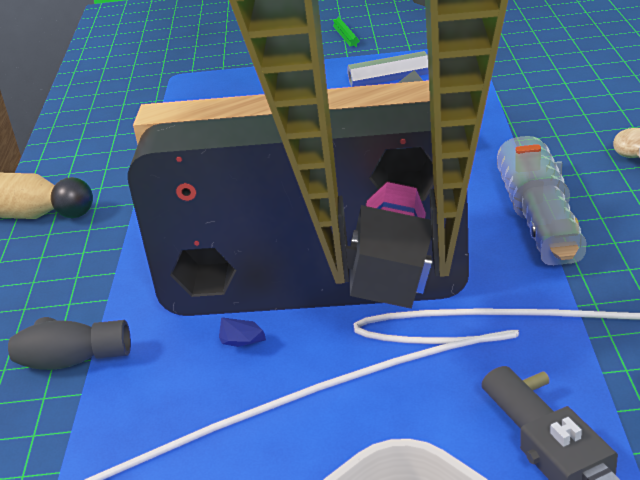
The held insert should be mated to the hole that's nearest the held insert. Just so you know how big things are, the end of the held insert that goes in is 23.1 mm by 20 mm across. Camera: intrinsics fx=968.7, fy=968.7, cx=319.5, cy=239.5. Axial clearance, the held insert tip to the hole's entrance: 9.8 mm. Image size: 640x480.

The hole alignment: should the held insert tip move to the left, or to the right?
Right

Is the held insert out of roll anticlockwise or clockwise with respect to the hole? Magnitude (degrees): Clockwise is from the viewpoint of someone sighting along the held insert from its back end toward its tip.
15 degrees clockwise

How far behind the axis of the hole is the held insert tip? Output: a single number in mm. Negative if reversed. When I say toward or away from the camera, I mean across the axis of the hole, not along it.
+7.3

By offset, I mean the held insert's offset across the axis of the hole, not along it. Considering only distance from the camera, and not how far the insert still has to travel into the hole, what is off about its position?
It is too far from the camera

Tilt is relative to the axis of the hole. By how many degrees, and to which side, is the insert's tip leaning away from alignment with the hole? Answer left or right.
7 degrees, right

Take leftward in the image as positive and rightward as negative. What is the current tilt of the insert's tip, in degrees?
-7°

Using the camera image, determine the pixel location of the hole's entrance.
(405, 175)

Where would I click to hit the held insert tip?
(396, 205)

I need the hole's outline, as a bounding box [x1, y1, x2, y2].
[372, 148, 437, 201]

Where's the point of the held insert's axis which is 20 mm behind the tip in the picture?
(392, 234)

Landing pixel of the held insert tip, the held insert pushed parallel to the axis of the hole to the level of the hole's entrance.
(395, 192)

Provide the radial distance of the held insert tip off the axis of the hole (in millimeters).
8.5
